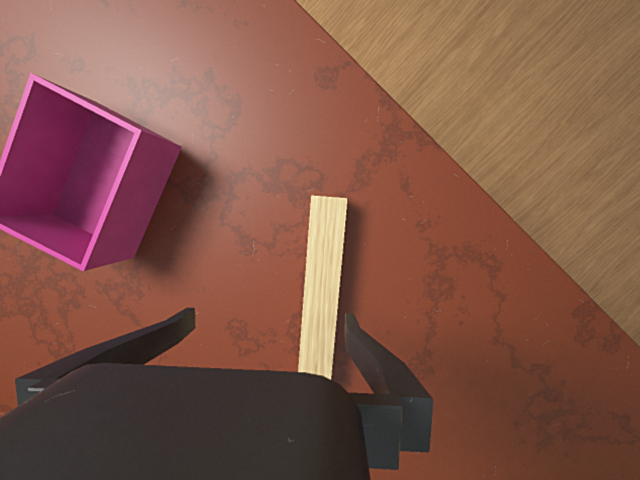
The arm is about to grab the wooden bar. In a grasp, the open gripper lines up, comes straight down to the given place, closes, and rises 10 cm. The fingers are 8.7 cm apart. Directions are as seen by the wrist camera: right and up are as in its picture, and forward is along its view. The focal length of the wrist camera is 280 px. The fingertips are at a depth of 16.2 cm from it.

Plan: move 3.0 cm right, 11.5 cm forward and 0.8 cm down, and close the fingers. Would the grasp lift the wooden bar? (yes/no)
yes

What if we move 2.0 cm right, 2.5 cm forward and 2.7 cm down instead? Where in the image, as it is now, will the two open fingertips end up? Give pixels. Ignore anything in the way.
(242, 348) and (372, 354)

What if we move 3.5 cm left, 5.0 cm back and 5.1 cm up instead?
(56, 226) and (268, 232)

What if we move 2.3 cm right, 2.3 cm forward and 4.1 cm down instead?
(245, 370) and (376, 376)

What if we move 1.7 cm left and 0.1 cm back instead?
(165, 318) and (315, 324)

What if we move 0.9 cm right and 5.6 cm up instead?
(211, 221) and (361, 225)

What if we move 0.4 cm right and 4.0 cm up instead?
(202, 250) and (352, 254)

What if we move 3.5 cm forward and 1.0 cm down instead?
(217, 318) and (340, 323)

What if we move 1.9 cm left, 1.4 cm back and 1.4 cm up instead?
(147, 299) and (309, 304)
